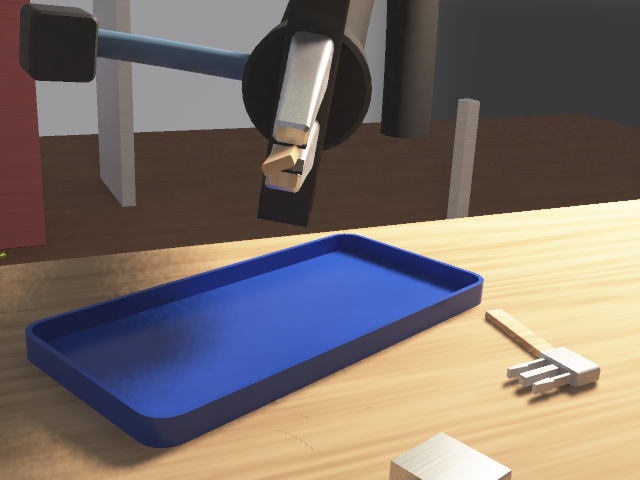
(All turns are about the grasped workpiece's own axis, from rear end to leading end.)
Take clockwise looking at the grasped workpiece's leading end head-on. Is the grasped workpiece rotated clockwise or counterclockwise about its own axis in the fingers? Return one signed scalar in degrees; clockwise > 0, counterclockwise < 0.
-31
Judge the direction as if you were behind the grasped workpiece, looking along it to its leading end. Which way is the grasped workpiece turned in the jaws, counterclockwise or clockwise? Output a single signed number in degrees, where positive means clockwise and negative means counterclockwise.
31
